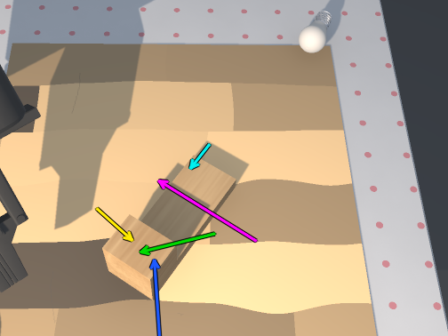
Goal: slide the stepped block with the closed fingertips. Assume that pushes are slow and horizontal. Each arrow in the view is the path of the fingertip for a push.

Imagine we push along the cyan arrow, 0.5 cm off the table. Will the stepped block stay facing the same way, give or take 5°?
Yes
